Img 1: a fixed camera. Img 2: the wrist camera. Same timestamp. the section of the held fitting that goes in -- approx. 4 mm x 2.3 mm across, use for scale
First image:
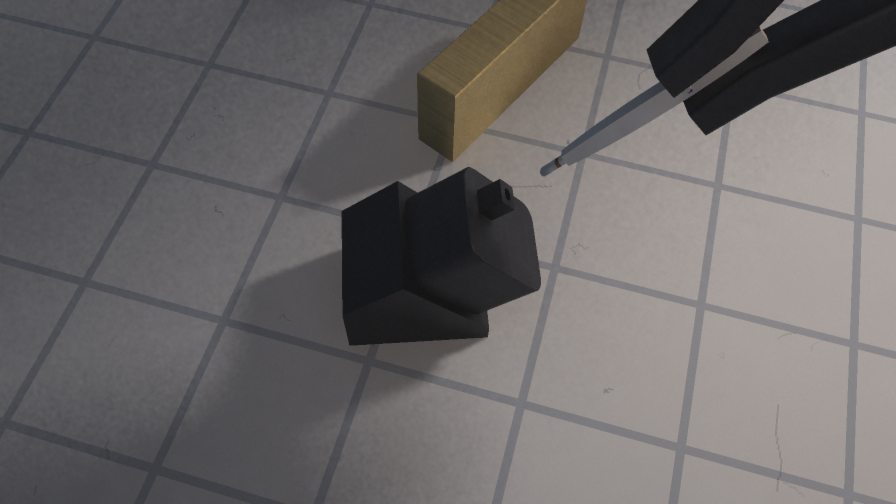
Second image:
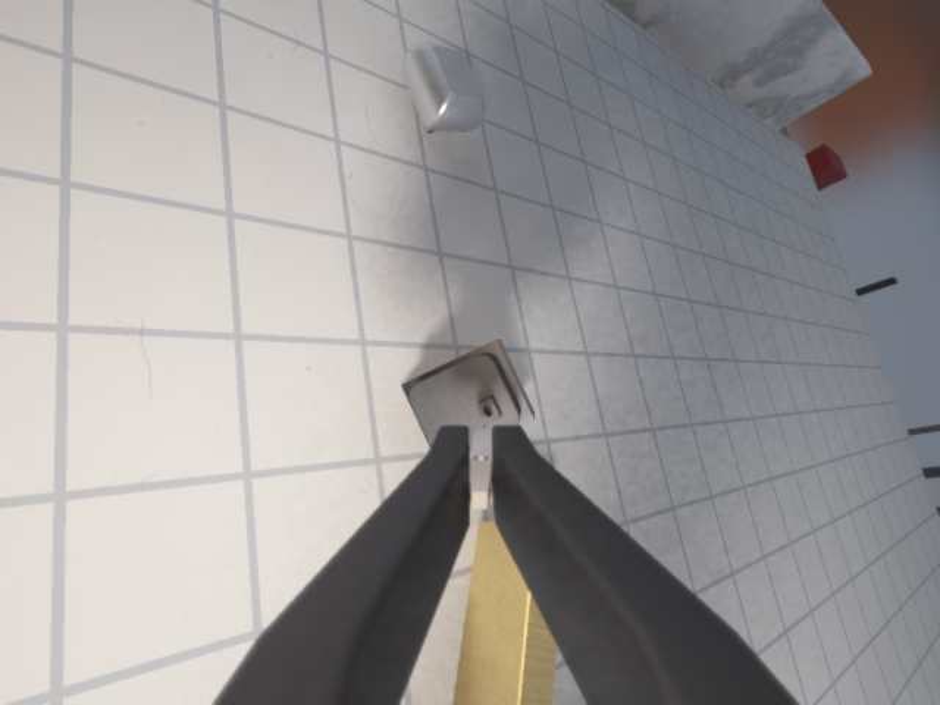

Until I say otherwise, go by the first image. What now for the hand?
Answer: Swing the held fitting's tail end 6° down in the image, pivoting on its tip. Twist it 26° counterclockwise, as seen from its tail end. Shift the held fitting 1 mm down in the image and 4 mm towards the camera. Then slide it straight in.

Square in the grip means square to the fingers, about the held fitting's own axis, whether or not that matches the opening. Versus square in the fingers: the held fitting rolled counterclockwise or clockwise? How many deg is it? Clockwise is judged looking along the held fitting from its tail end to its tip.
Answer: Hard to tell from this view: probably between 15° clockwise and 20° counterclockwise. I'd look again from closer, or from another side.

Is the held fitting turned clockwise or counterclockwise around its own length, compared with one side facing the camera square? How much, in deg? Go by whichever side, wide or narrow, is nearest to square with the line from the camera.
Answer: Hard to tell from this view: somewhere between 20° counterclockwise and 57° counterclockwise. I'd look again from closer, or from another side.
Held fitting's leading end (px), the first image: (542, 172)
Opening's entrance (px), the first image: (507, 194)
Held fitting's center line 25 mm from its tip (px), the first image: (609, 130)
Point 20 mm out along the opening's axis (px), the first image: (561, 168)
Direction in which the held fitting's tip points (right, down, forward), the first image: [-0.73, 0.45, 0.52]
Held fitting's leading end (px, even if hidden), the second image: (483, 427)
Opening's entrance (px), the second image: (487, 411)
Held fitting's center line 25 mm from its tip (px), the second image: (482, 445)
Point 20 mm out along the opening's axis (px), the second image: (482, 419)
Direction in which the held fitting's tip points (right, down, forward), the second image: [0.03, -0.11, 0.99]
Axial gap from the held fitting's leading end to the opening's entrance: 12 mm
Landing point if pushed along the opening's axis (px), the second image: (486, 422)
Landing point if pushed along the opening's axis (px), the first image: (510, 187)

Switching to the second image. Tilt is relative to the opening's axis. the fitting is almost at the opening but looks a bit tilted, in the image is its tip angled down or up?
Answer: its tip is angled up.

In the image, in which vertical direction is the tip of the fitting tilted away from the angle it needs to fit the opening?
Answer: Up
